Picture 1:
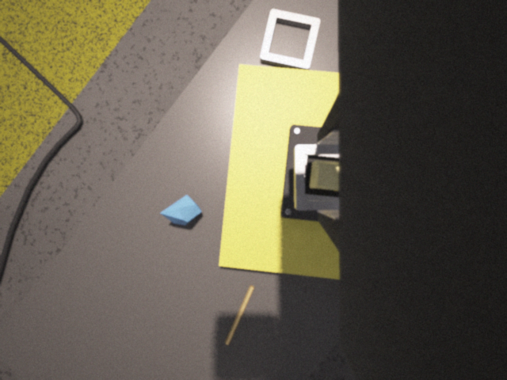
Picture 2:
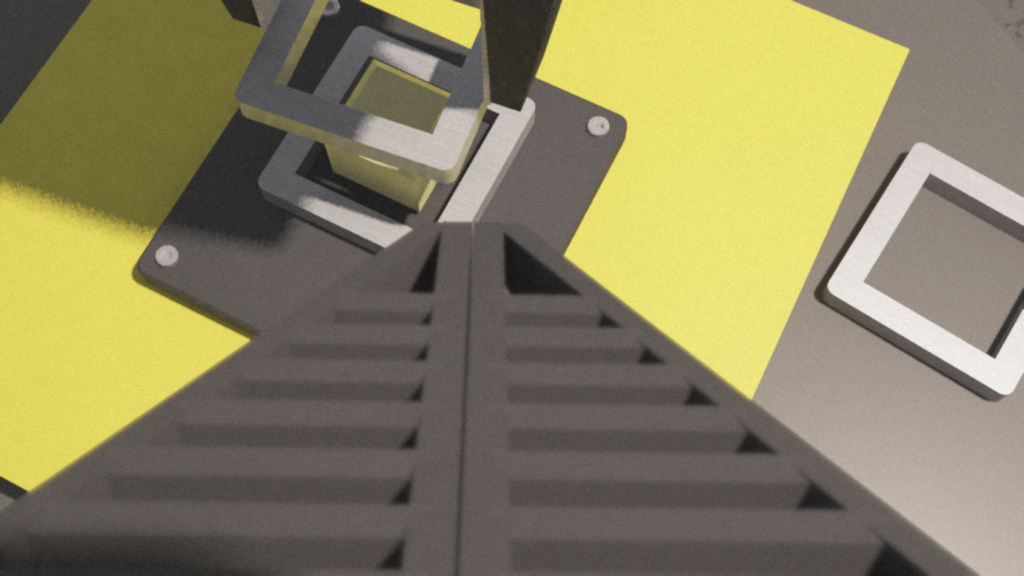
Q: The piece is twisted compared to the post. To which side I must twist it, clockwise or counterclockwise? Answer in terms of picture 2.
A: Clockwise
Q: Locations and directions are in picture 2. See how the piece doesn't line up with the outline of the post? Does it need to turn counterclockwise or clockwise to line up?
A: clockwise
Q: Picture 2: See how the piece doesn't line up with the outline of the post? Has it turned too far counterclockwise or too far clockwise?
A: counterclockwise
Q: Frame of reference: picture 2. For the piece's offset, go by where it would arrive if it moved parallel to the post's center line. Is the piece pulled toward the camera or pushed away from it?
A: pushed
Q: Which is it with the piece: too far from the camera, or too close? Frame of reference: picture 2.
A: Too far from the camera, 6.2 mm.
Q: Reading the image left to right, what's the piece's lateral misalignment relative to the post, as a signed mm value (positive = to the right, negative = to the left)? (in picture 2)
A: +1.2 mm
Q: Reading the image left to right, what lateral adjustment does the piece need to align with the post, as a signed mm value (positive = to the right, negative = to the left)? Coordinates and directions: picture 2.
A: -1.2 mm
